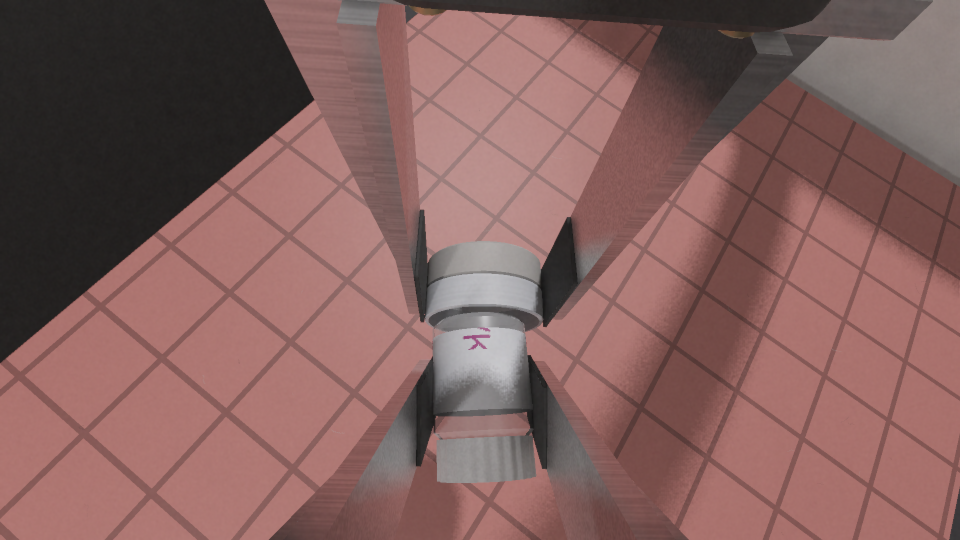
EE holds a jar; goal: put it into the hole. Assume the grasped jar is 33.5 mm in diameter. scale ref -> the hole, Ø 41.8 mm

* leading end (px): (478, 323)
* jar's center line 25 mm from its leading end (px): (482, 394)
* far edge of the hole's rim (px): (483, 335)
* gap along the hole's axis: 0.0017 m
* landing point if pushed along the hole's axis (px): (478, 319)
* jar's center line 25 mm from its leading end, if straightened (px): (477, 394)

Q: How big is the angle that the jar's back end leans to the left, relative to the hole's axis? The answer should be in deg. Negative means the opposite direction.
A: -4

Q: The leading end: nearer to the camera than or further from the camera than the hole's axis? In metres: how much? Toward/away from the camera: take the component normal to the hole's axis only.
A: 0.0049 m nearer

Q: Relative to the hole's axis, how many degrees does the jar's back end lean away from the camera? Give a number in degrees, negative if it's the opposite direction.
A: 0
